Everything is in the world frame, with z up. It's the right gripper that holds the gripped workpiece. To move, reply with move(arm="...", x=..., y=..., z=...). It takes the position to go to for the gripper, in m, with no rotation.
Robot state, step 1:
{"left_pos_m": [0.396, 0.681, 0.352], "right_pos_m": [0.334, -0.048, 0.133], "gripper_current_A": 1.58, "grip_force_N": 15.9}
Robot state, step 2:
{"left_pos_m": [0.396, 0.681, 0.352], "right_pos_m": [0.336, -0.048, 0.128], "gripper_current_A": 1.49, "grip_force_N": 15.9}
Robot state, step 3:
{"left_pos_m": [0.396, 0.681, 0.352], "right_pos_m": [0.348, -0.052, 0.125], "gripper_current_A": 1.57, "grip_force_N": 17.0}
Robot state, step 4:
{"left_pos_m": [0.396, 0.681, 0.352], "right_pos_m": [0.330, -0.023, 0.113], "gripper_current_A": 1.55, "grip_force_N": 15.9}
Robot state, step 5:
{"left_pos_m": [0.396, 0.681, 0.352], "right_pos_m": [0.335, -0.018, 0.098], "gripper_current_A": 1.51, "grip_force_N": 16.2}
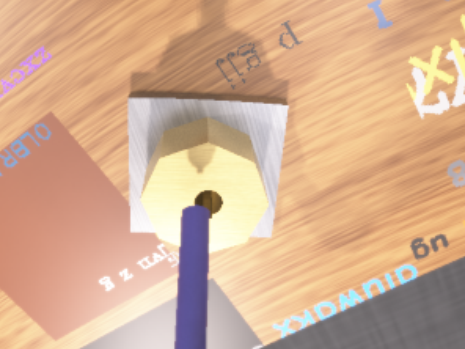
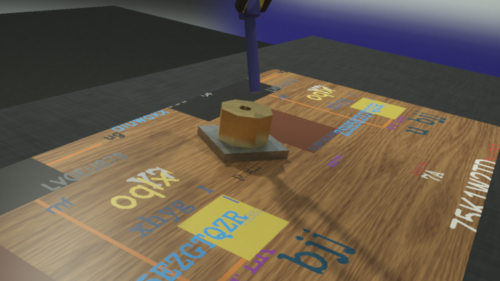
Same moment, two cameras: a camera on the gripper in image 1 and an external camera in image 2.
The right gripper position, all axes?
[0.335, -0.018, 0.098]
